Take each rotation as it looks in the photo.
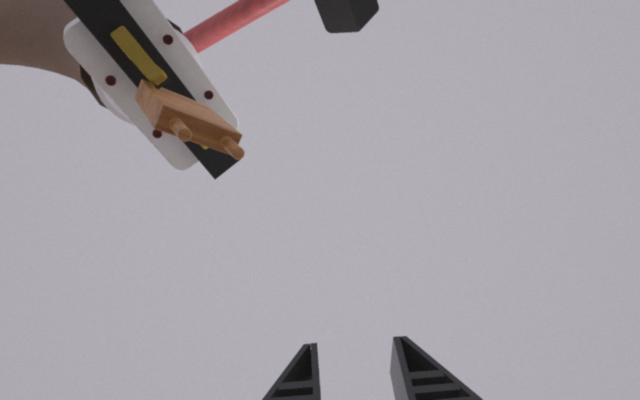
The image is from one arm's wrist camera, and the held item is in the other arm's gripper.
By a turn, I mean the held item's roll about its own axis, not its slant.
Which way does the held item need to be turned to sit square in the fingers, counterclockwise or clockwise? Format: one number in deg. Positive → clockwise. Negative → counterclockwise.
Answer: 31
